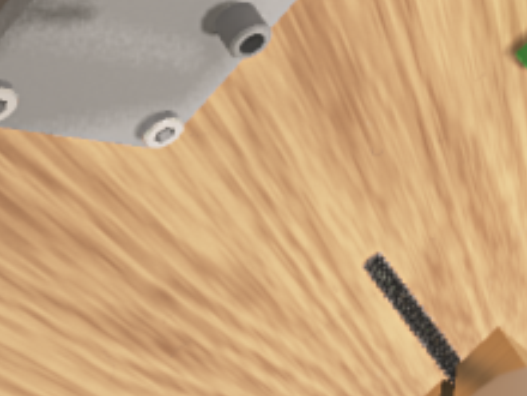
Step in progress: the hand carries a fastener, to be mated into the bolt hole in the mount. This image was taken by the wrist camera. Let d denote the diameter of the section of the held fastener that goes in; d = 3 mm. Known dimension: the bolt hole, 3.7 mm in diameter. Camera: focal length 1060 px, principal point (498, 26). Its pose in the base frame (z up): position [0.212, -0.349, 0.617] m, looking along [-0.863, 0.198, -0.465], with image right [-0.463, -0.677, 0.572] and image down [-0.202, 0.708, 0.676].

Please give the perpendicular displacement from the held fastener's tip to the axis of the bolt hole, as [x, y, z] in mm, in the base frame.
[-0.8, -2.4, 0.0]

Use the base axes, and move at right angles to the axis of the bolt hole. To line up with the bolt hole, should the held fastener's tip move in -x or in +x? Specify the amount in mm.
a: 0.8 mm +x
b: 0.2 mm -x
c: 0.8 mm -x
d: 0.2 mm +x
c

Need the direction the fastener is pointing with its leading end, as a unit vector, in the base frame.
[0.16, -0.01, -0.99]

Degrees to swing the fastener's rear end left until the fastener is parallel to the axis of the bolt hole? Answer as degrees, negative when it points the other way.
3.4

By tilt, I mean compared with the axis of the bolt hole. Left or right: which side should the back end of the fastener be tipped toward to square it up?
Left

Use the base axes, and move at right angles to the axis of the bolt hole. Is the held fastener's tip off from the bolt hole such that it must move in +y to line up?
No

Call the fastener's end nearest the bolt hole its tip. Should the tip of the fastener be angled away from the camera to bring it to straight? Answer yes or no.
yes

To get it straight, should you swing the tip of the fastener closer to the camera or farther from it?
farther
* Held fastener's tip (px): (371, 258)
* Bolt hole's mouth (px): (252, 44)
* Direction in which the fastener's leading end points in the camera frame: [-0.63, -0.71, 0.32]
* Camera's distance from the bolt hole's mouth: 14.3 cm

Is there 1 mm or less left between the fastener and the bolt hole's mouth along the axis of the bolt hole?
No
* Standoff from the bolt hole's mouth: 34.2 mm
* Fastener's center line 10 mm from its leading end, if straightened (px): (417, 328)
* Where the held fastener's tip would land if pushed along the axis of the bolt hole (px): (236, 55)
